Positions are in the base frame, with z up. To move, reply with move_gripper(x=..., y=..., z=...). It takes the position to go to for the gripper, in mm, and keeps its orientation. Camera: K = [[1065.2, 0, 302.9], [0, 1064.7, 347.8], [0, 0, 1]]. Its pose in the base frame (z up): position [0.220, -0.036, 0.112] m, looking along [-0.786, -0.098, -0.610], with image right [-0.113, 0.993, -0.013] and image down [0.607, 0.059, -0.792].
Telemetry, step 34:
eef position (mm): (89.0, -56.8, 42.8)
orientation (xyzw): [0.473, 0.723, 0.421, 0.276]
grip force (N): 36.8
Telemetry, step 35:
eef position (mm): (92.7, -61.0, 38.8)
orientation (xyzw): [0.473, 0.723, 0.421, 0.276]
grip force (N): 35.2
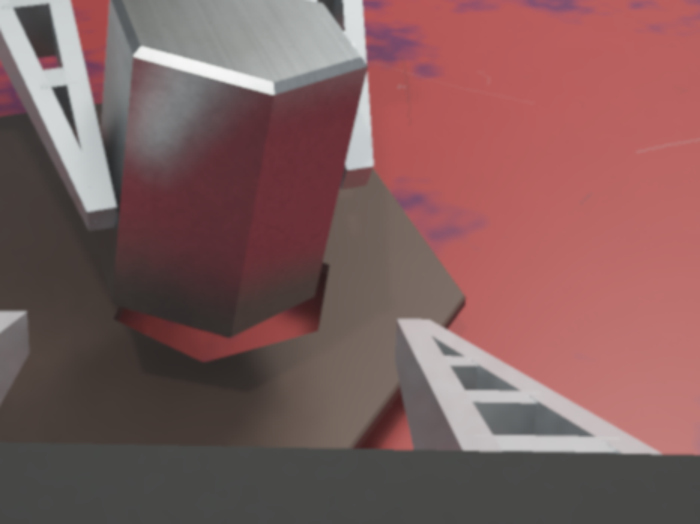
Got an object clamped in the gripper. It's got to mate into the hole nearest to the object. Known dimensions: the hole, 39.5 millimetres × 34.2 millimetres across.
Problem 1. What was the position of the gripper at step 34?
(89.0, -56.8, 42.8)
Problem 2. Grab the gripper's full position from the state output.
(92.7, -61.0, 38.8)
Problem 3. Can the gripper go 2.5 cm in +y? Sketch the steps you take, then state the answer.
Now at (92.7, -61.0, 38.8)
Move by (0.0, 25.0, 0.0)
x: 92.7 + 0.0 = 92.7
y: -61.0 + 25.0 = -36.0
z: 38.8 + 0.0 = 38.8
So: move_gripper(x=92.7, y=-36.0, z=38.8)
